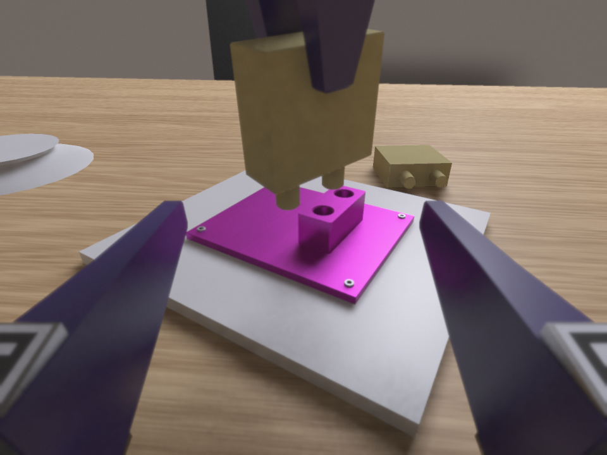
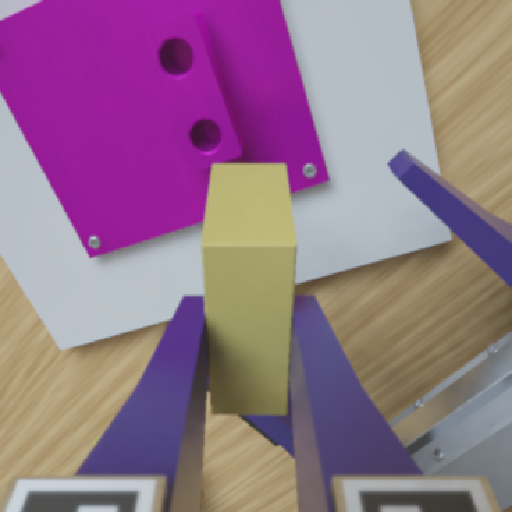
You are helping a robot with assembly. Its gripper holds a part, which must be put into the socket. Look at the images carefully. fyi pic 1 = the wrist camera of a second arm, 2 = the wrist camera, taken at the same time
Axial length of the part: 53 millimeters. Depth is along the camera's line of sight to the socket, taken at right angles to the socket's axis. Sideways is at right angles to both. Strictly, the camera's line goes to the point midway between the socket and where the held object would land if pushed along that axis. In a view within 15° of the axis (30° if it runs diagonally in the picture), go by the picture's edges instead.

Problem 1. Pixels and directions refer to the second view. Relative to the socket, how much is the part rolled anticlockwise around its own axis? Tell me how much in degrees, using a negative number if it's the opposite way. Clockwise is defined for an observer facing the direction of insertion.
-20

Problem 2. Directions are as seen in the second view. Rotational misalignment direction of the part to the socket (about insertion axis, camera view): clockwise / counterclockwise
clockwise

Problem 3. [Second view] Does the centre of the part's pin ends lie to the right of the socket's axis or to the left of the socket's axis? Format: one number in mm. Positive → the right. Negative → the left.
30

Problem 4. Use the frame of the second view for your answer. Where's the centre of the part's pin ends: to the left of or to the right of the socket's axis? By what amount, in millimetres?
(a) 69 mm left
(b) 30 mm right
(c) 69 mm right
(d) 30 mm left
b

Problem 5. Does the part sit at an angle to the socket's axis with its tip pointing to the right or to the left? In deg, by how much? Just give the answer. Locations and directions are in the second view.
Left, 6 deg

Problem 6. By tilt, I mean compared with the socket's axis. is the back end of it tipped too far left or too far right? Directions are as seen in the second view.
right

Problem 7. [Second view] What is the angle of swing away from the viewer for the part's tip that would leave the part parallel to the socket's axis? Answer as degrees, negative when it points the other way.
3

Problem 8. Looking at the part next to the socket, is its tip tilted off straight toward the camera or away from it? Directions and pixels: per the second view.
Its tip is tilted off toward the camera.

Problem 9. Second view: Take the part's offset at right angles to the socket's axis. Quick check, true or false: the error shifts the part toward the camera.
False

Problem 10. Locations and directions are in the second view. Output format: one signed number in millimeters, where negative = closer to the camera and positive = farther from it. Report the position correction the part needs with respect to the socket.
-18
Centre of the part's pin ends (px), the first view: [311, 194]
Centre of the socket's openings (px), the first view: [333, 201]
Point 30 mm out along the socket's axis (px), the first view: [337, 140]
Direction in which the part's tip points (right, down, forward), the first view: [0.01, 0.80, 0.60]
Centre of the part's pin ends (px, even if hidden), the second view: [249, 224]
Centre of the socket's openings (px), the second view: [191, 98]
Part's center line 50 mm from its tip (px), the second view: [249, 330]
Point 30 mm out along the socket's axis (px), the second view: [170, 118]
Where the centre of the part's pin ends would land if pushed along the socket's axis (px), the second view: [253, 203]
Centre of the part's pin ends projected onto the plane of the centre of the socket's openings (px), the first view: [310, 237]

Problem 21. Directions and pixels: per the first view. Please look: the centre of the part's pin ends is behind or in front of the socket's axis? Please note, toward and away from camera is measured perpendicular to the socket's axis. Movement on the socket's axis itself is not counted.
In front

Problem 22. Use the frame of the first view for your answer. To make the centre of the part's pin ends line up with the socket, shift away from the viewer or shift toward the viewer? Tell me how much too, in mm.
Away, 34 mm
